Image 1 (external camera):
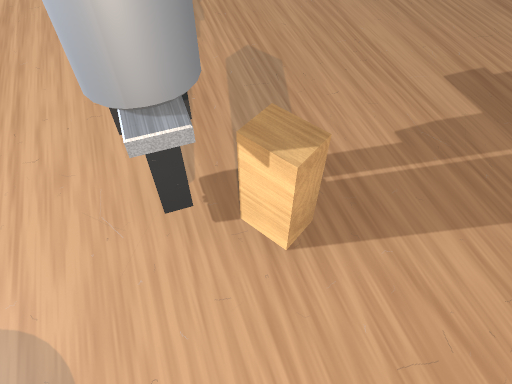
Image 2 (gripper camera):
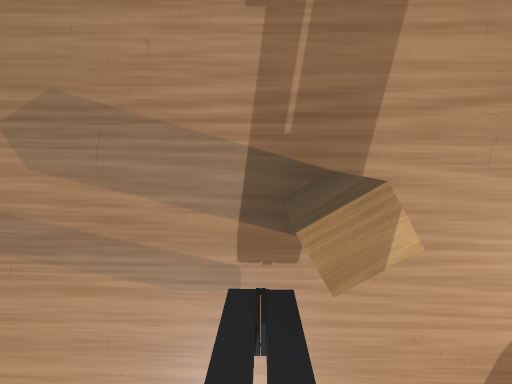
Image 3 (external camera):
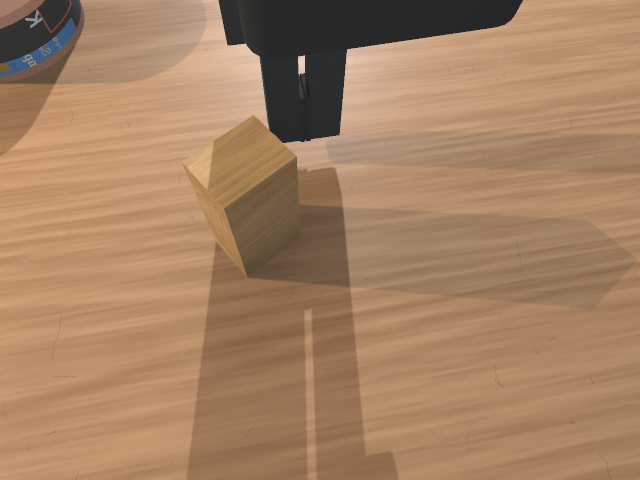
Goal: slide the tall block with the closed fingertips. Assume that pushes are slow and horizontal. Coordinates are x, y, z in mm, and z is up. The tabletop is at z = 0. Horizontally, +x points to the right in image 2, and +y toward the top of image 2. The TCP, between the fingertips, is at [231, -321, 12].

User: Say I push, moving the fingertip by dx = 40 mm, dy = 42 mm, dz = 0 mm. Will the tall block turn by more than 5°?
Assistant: Yes

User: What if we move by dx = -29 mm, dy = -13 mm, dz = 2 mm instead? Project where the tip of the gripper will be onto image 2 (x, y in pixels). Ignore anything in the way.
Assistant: [204, 325]

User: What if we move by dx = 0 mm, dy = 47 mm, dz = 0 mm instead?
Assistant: [261, 209]
